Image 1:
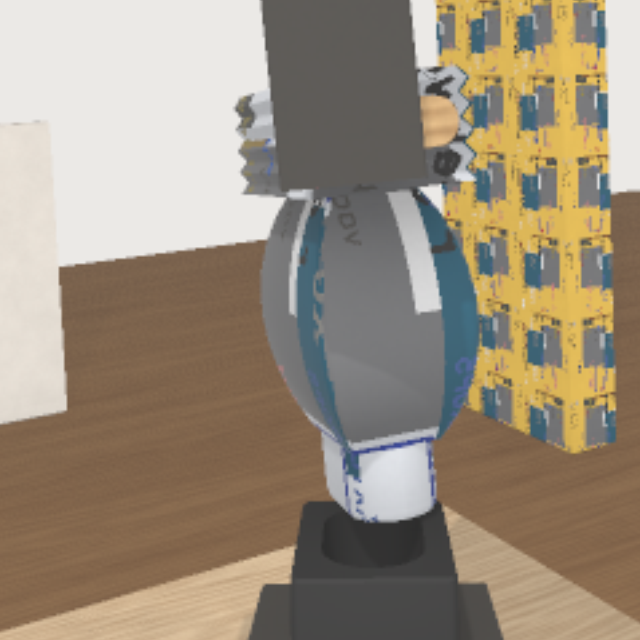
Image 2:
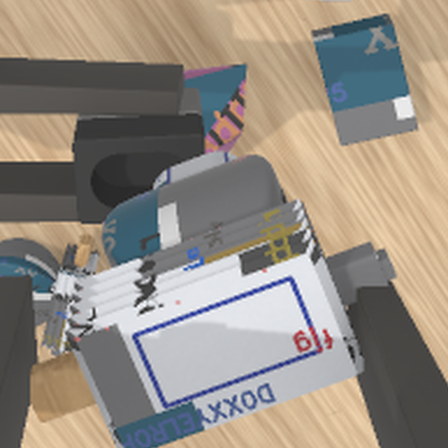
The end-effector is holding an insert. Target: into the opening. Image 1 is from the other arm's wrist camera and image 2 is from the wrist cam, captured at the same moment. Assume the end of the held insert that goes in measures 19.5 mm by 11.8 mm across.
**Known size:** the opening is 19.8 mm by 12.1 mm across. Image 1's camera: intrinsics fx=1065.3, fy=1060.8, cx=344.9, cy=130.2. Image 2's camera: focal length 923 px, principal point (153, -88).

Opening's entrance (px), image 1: (373, 535)
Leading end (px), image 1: (381, 497)
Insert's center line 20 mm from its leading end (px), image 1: (365, 345)
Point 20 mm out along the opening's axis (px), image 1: (369, 368)
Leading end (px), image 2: (200, 185)
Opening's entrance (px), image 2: (140, 180)
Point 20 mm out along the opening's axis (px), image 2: (139, 237)
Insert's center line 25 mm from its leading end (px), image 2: (206, 248)
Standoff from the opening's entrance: 0.7 mm
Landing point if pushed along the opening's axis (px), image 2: (200, 183)
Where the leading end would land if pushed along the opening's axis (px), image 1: (381, 502)
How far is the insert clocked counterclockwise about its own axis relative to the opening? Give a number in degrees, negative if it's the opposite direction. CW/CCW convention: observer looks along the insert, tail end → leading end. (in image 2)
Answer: 19
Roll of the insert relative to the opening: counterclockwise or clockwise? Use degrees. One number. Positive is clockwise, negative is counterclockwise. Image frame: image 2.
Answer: -19
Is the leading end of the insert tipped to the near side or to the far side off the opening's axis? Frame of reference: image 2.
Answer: Far side
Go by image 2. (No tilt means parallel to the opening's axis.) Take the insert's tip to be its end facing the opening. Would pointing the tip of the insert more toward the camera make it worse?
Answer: No
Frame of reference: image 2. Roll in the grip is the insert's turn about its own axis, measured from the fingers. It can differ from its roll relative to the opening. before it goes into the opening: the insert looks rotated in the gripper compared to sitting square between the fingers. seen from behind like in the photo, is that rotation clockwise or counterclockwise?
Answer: counterclockwise
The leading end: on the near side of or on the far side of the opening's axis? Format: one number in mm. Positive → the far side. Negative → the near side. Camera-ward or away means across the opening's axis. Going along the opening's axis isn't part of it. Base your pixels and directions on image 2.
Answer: 1.0
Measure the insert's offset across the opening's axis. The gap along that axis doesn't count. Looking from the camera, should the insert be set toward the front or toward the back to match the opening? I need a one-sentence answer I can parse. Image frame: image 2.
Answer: It should be set toward the front.
